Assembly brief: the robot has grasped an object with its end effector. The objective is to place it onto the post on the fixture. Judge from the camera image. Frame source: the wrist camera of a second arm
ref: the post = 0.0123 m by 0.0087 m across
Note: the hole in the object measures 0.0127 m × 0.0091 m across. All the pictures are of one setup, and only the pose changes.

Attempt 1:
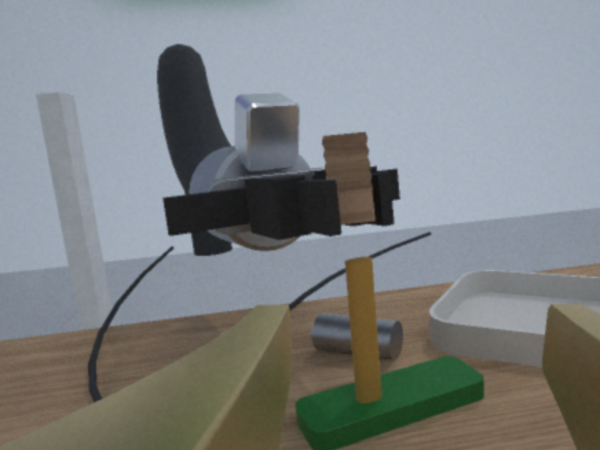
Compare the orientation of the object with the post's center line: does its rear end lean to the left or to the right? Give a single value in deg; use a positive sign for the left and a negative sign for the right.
2
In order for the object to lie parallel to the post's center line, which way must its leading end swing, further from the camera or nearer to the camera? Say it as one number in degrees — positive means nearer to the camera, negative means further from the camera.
-5
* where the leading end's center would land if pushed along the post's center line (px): [356, 261]
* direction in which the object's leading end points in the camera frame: [0.10, 0.99, 0.11]

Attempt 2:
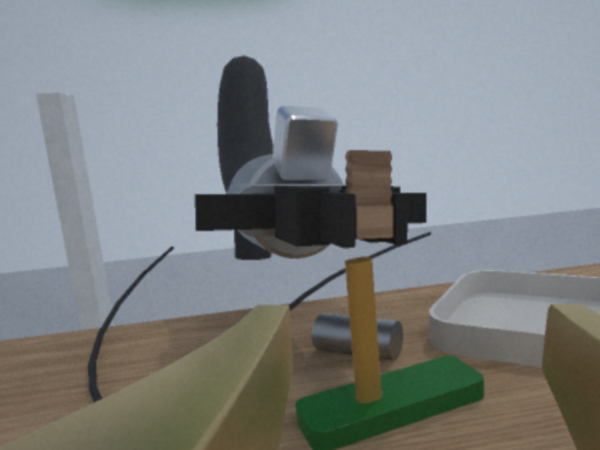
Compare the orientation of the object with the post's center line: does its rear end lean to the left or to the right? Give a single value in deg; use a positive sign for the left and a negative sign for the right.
-4
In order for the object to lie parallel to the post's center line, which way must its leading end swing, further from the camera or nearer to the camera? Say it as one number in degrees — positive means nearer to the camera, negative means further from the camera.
-6
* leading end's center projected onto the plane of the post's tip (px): [370, 258]
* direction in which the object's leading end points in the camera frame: [0.00, 1.00, 0.09]

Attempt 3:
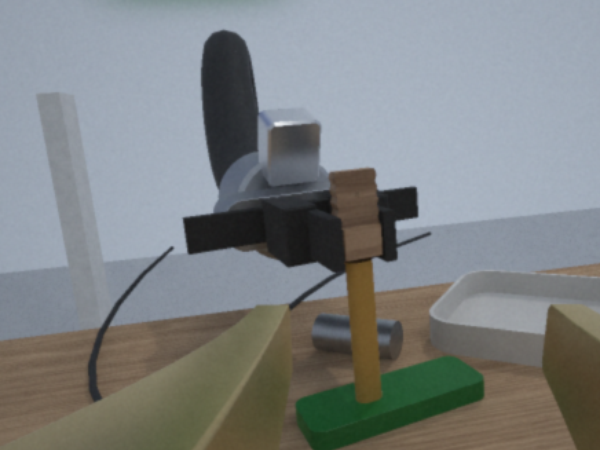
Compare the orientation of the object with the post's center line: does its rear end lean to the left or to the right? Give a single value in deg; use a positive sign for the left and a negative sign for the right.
0
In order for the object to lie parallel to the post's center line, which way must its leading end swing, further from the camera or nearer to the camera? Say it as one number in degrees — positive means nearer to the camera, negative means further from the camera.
0
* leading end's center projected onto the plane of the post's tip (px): [358, 260]
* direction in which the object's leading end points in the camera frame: [0.07, 0.98, 0.20]

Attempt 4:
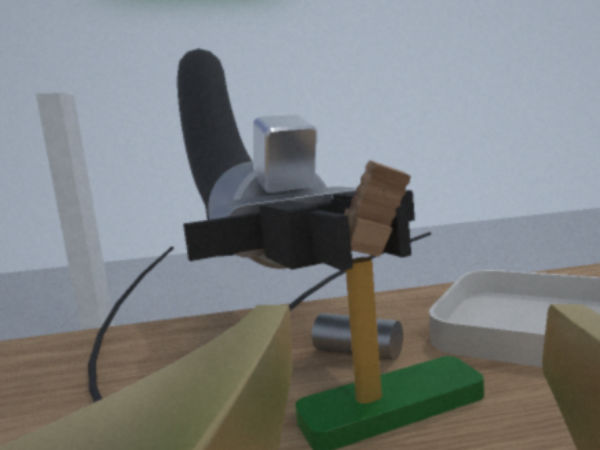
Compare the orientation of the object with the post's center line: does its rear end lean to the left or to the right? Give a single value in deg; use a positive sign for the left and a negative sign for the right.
-26
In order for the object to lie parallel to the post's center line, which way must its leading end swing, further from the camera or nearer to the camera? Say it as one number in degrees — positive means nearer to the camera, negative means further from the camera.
3
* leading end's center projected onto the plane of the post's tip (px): [358, 260]
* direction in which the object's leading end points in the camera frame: [-0.38, 0.90, 0.22]

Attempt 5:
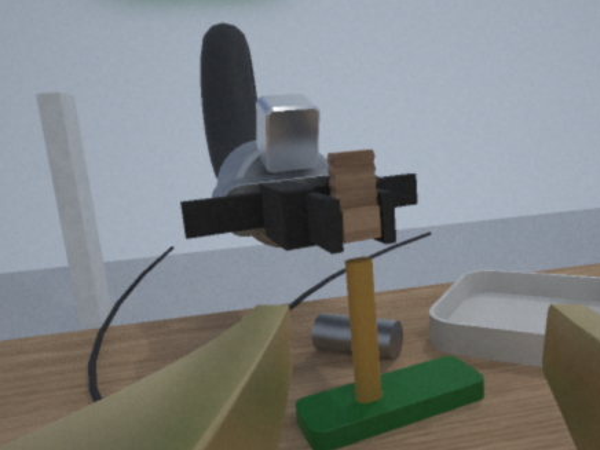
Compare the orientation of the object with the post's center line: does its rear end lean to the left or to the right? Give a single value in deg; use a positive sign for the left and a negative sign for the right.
0
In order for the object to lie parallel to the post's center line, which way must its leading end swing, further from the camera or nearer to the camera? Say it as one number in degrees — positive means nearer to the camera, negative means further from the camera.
0
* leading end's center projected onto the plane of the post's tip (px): [358, 260]
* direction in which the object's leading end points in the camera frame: [0.07, 0.98, 0.20]
